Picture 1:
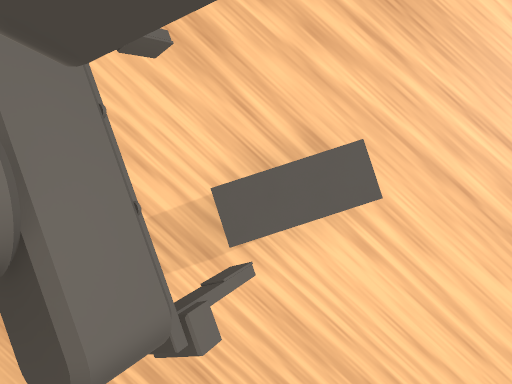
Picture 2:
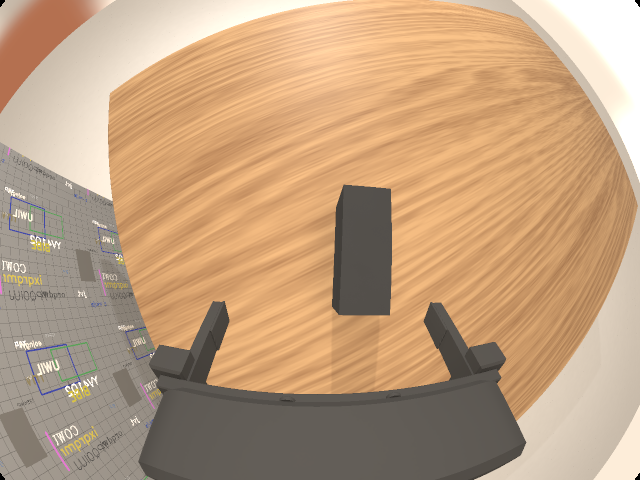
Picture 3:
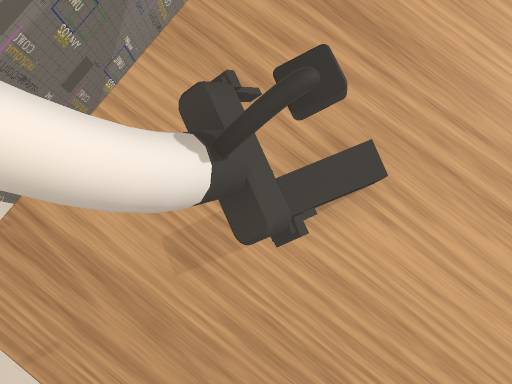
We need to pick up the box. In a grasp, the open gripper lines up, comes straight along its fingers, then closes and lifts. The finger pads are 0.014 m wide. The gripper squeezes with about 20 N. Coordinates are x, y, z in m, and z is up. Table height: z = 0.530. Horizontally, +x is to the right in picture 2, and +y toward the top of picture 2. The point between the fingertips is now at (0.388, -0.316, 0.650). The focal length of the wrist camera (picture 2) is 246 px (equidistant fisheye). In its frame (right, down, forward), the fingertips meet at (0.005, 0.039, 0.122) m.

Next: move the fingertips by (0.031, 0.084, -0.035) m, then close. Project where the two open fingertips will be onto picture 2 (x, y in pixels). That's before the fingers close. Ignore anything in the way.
(292, 184) and (435, 192)

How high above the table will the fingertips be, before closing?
0.085 m

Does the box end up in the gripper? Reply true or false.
false
